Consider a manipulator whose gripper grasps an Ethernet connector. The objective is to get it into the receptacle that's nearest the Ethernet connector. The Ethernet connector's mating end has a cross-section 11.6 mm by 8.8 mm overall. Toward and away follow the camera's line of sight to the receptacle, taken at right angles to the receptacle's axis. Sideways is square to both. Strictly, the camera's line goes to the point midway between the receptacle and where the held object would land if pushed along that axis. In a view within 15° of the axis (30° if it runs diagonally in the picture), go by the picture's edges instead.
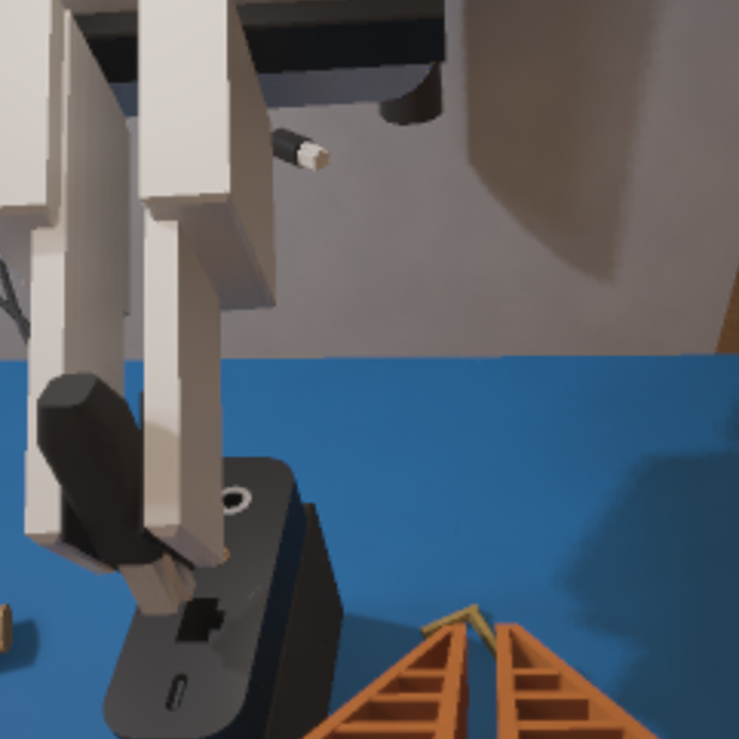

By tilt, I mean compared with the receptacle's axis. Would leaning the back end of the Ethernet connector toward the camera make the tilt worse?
No
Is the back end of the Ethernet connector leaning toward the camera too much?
No
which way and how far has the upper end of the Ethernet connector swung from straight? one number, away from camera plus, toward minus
+4°
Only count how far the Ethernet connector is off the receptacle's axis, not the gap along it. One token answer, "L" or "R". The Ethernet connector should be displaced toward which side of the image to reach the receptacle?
R
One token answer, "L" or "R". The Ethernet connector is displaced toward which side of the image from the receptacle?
L
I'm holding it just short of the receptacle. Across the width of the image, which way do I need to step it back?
To the right.
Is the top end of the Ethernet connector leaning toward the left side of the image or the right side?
Right side
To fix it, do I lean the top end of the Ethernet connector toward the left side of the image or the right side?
Left side
